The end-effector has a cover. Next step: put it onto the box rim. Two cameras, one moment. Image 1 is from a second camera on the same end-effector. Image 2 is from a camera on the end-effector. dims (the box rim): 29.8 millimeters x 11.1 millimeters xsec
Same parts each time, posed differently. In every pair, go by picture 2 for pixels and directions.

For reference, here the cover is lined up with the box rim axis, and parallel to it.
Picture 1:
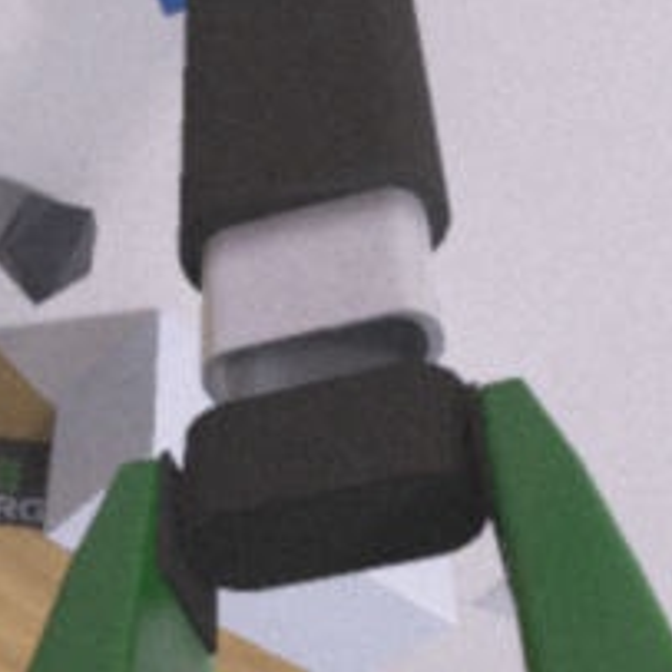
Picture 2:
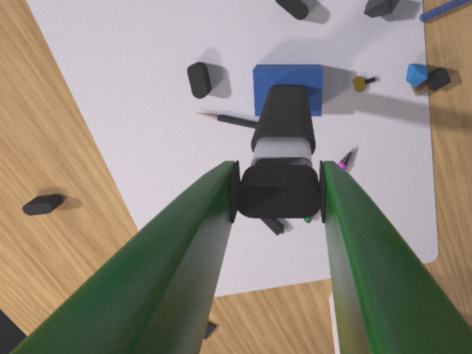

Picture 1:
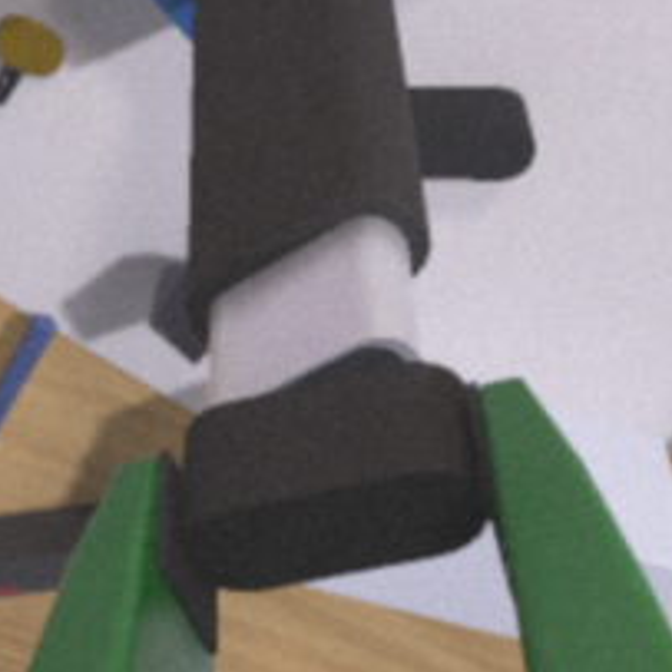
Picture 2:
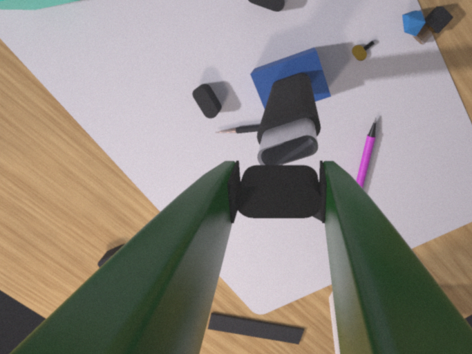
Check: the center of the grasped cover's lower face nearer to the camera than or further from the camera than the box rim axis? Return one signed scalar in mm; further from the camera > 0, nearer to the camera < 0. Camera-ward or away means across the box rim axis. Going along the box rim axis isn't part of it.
7.8
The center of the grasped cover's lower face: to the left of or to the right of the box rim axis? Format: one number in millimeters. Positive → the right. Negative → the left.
-2.4
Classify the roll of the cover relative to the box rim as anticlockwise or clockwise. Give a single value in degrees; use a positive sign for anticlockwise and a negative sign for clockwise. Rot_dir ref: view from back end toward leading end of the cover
-19.3

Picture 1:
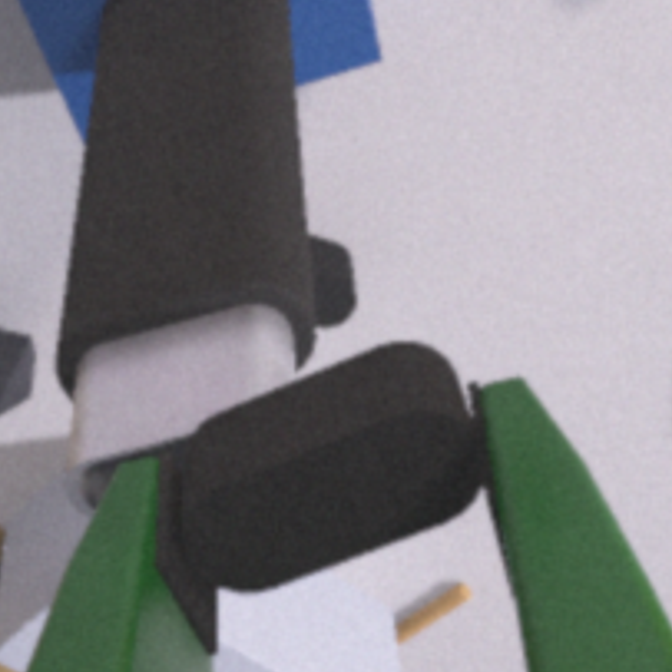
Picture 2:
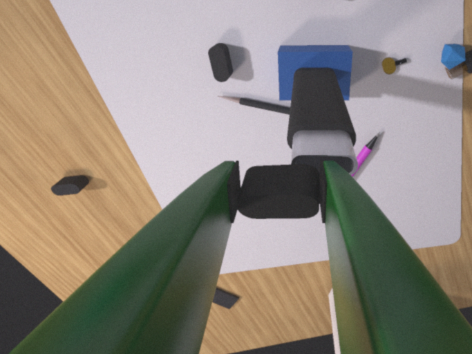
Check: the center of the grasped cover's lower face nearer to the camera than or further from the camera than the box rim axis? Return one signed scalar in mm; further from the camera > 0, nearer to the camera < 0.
3.8
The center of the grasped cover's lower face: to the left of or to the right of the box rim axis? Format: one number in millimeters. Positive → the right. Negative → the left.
-18.7
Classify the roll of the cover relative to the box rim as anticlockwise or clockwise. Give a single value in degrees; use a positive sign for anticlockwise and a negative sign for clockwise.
7.0

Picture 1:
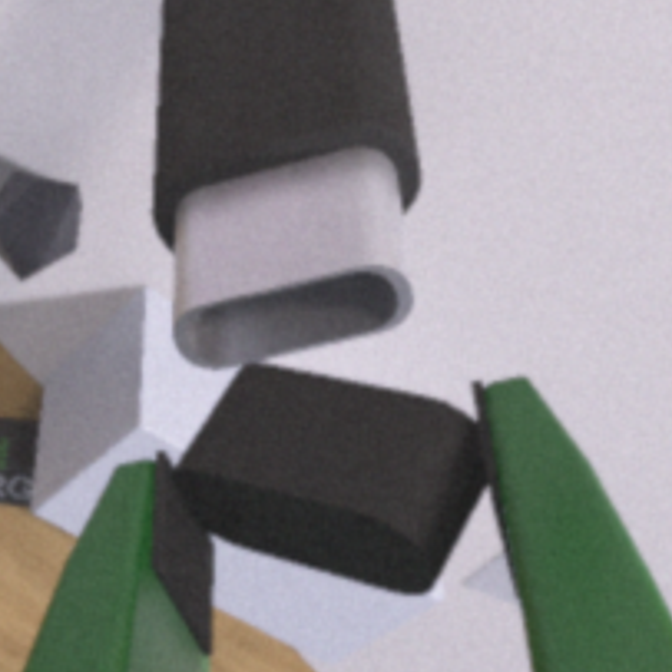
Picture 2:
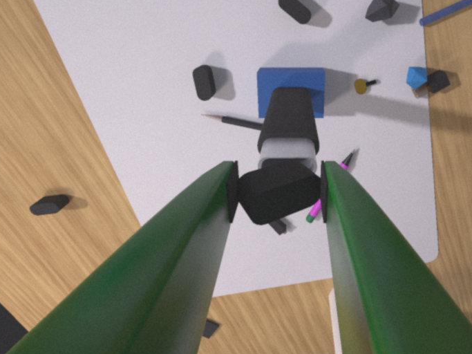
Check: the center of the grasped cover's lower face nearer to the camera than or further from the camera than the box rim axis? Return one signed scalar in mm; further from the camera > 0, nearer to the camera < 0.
-2.1
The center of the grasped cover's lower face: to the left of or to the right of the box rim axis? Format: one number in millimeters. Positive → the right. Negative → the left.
-7.2
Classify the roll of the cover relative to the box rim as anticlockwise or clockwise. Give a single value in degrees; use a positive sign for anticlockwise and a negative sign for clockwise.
0.0
